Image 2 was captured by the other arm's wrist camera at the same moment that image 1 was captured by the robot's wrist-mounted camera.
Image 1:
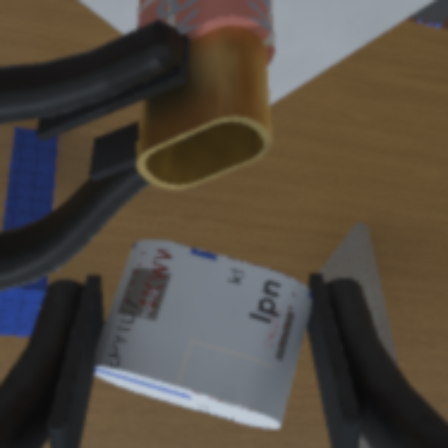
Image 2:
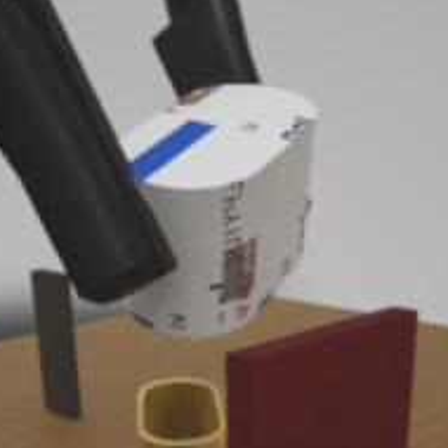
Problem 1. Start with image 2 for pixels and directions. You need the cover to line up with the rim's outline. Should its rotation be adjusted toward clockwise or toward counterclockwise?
It should be adjusted toward counterclockwise.
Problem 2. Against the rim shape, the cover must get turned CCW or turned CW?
CCW
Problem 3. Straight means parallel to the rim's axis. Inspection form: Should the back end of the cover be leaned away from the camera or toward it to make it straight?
The back end should be leaned 20° away from the camera.
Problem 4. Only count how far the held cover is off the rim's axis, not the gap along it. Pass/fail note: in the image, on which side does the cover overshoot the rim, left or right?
Right
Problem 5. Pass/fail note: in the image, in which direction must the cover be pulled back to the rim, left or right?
Left
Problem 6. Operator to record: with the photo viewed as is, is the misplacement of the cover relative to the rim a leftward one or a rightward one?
Rightward
